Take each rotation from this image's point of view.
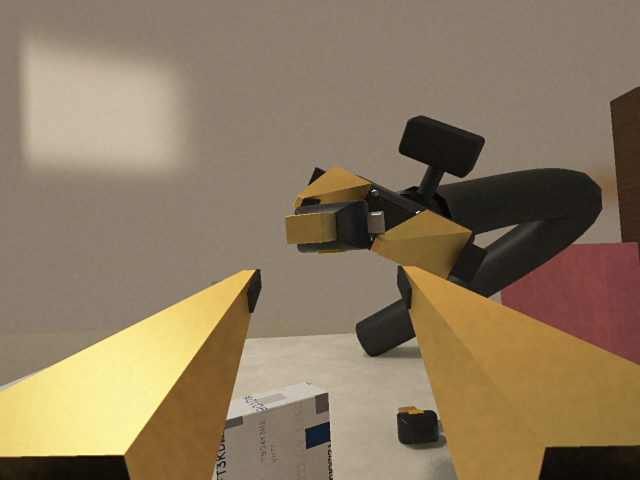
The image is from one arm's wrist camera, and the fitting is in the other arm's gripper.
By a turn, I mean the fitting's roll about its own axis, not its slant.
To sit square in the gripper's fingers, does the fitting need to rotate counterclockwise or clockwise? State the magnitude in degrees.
31° clockwise
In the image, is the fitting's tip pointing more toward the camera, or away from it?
Toward
